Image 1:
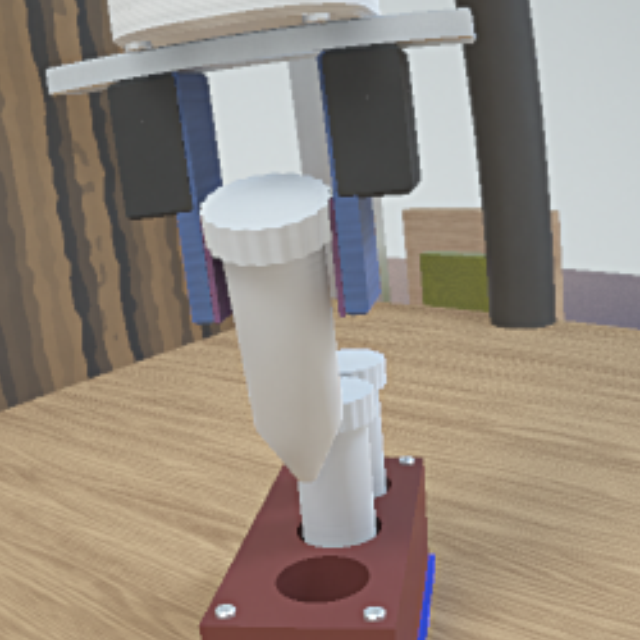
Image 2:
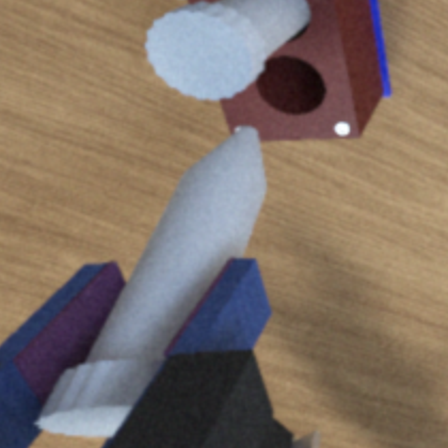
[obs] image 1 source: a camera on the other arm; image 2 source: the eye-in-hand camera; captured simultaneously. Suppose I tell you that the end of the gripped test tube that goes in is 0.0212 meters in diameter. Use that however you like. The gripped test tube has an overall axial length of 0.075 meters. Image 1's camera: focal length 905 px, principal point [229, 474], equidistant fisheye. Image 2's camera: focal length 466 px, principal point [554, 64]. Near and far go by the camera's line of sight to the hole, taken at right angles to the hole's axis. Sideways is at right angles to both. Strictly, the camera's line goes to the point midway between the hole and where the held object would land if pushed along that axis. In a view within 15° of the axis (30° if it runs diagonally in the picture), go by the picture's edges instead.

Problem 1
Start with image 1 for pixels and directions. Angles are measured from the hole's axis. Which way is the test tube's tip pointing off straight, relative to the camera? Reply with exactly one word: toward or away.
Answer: away
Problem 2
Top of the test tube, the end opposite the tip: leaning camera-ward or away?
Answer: Camera-ward
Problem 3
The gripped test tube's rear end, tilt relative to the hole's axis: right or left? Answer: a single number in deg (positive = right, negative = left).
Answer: -1
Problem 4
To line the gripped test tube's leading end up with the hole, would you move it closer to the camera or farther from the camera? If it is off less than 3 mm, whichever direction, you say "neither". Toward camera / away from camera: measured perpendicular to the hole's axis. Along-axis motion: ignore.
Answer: neither
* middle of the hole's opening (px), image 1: [322, 578]
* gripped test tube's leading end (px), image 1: [307, 475]
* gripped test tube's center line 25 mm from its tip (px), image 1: [295, 396]
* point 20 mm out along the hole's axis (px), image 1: [315, 509]
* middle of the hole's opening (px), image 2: [291, 86]
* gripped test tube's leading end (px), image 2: [248, 131]
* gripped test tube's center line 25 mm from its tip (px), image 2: [217, 202]
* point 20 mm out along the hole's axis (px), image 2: [265, 112]
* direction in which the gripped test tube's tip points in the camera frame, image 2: [-0.12, -0.69, 0.71]
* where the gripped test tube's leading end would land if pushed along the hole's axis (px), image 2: [289, 89]
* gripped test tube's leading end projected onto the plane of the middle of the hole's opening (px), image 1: [318, 580]
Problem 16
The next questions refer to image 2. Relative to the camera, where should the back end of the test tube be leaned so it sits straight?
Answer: Toward the camera
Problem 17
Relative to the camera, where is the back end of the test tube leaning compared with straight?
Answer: Away from the camera
